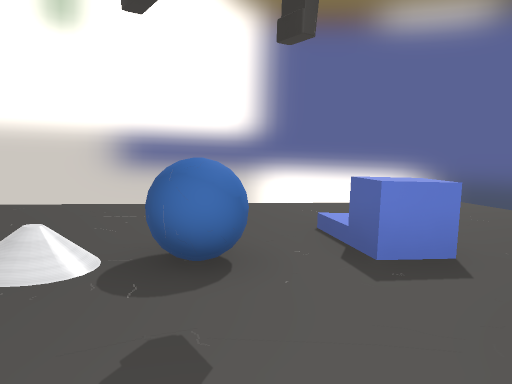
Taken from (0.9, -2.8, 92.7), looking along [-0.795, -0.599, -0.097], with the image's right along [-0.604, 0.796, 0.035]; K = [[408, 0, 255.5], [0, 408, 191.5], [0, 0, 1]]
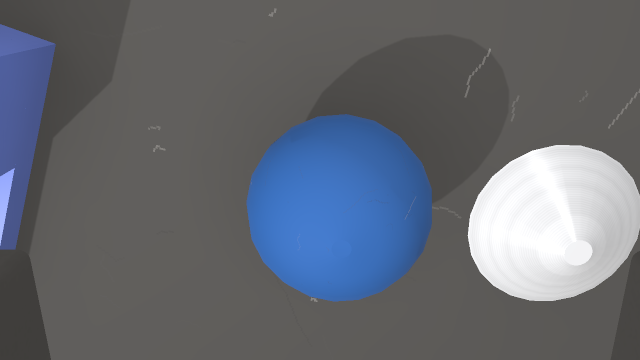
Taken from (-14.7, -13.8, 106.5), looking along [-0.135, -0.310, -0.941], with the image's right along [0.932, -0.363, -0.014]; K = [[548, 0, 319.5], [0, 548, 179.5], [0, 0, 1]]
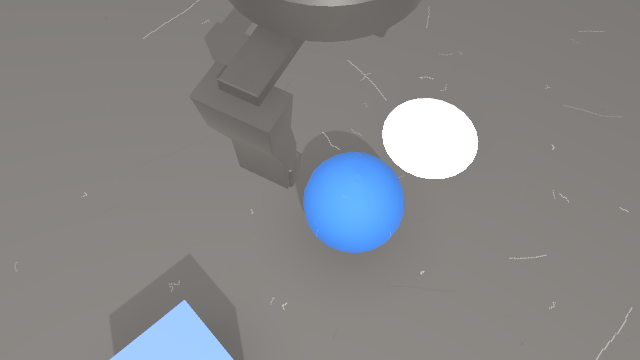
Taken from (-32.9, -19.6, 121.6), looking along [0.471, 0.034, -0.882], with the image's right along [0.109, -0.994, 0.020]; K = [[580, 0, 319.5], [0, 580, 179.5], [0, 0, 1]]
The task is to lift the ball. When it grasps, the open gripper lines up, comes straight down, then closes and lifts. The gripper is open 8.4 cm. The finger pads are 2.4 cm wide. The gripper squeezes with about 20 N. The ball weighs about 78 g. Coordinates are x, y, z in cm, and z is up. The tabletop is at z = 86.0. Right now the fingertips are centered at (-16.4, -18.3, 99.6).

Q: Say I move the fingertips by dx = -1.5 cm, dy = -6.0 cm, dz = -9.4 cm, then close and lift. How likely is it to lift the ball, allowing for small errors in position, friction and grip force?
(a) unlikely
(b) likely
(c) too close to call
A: a
